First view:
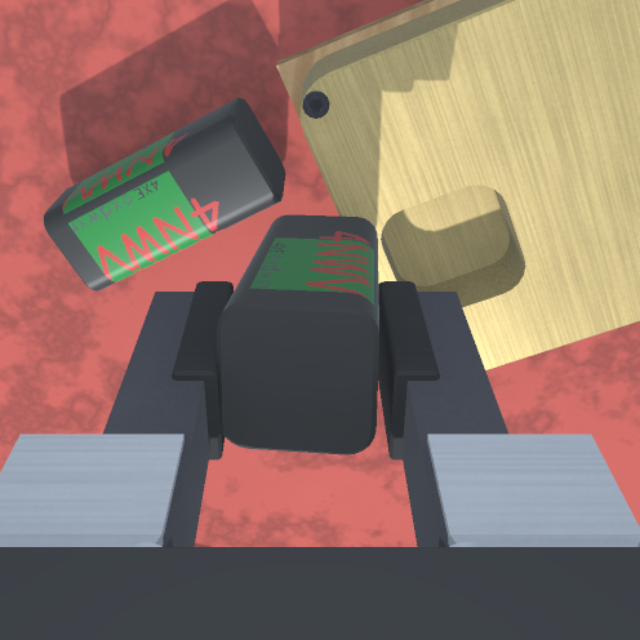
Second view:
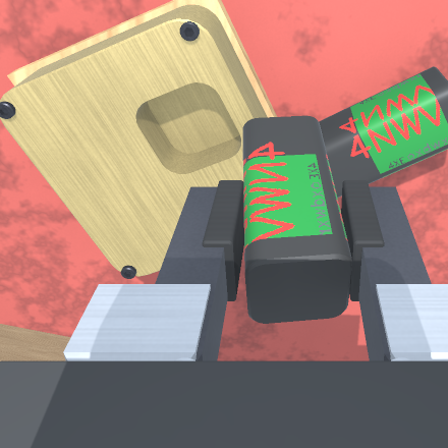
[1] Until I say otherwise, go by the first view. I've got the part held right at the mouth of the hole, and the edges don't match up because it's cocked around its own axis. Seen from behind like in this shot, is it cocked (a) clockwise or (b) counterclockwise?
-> a
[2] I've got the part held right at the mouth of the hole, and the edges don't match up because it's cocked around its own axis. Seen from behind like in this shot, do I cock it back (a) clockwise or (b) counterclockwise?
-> b
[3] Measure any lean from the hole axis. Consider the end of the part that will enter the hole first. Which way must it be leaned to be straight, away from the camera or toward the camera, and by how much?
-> Toward the camera, 10°
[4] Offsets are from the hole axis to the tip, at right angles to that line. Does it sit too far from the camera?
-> No.
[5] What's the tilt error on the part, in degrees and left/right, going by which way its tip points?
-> 2° right
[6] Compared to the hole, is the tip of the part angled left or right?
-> Right.
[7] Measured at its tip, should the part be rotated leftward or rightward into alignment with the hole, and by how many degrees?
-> Leftward, 2°
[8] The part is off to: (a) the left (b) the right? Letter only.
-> a
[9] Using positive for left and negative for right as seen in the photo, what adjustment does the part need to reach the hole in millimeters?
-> -32 mm
